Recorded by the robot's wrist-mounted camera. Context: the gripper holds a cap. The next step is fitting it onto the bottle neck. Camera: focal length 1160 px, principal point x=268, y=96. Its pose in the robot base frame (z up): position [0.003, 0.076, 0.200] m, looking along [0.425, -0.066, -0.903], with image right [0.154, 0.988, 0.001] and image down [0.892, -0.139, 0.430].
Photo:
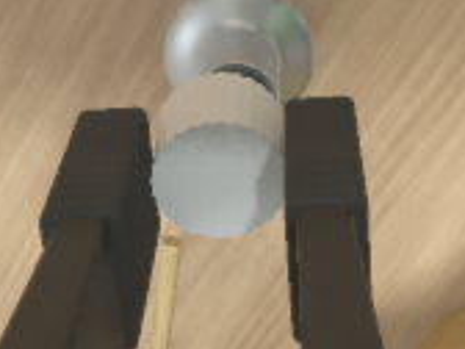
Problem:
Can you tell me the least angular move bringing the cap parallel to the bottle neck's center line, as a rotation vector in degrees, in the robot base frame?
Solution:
[1, -3, 0]

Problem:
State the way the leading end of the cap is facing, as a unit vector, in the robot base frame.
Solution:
[-0.05, -0.01, -1.00]

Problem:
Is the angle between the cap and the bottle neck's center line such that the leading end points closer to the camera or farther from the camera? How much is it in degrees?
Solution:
closer, 3 degrees

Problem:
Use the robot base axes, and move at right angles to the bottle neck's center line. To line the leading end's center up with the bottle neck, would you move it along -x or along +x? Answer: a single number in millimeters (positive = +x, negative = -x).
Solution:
1
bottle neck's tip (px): x=237, y=101
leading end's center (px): x=221, y=128
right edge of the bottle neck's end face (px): x=279, y=103
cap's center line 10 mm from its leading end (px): x=220, y=163
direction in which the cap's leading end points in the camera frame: [-0.02, -0.47, 0.88]
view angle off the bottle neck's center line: 26 degrees
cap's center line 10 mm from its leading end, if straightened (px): x=218, y=160
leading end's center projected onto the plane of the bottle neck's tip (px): x=223, y=99
